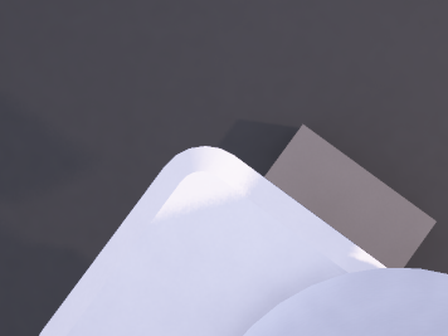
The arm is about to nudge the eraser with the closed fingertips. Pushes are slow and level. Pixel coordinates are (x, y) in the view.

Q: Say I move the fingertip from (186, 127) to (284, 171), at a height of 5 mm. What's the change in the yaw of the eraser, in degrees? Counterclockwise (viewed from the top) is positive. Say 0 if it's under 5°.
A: 0

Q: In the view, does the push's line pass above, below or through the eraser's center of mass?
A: Through it

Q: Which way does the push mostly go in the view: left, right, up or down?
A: right
